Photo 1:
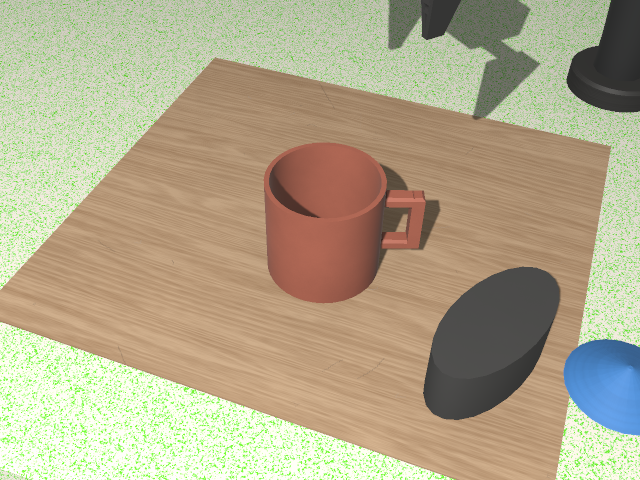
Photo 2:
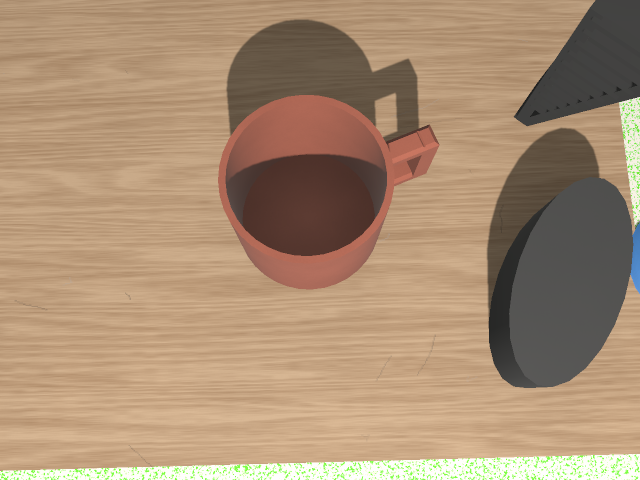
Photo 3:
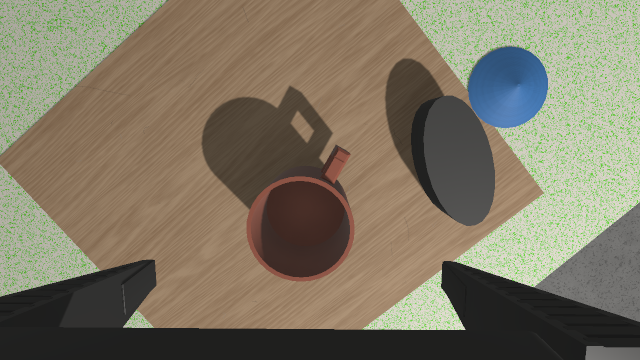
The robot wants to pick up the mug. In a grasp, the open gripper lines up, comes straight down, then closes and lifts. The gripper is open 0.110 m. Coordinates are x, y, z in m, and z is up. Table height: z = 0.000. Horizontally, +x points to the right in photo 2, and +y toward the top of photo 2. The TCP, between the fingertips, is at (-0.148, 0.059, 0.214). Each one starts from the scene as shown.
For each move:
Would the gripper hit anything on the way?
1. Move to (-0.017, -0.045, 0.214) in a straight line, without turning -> No
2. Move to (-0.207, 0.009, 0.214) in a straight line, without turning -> No
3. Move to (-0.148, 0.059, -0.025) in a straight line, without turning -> Yes
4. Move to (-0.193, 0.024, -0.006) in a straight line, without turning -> Yes
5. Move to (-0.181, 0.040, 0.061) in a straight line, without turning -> No
